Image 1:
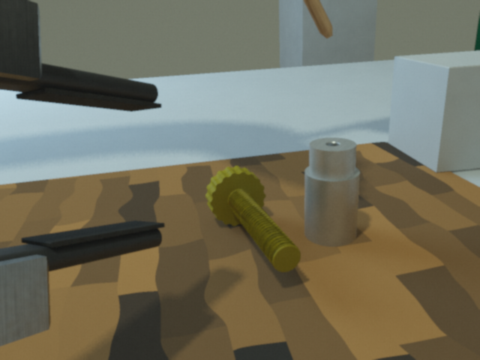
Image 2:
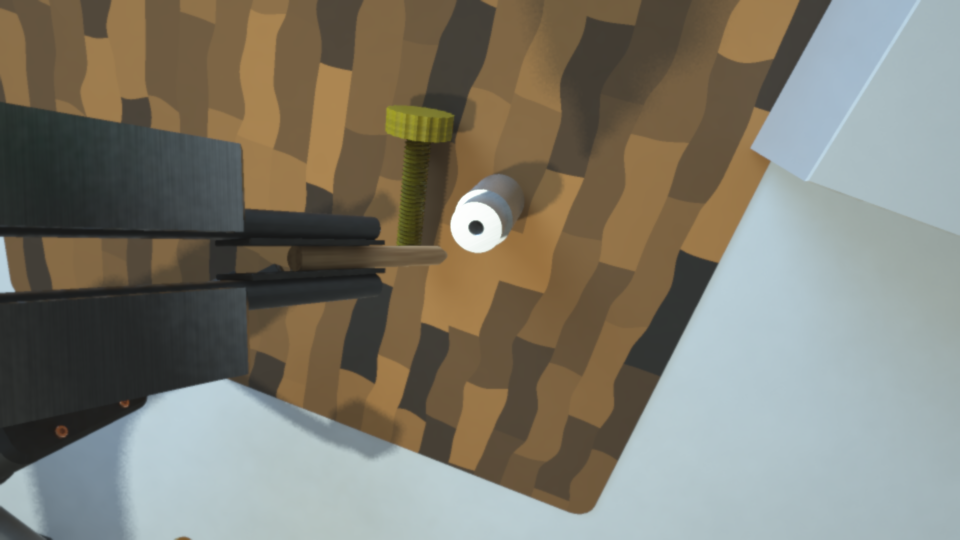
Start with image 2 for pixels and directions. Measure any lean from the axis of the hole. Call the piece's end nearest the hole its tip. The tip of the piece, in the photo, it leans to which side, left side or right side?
right
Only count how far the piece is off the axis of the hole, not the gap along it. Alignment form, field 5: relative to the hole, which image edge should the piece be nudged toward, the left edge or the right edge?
Left edge
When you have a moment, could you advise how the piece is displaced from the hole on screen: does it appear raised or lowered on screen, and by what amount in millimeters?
Raised, 4.9 mm
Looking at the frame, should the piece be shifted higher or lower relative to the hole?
Lower
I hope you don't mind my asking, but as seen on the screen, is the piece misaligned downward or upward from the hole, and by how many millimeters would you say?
Upward, 4.9 mm
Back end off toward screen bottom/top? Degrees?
Toward screen top, 16°
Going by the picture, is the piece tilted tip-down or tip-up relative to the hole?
tip-down
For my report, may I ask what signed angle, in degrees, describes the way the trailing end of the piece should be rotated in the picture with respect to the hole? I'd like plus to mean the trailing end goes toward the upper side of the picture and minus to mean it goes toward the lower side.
-16°
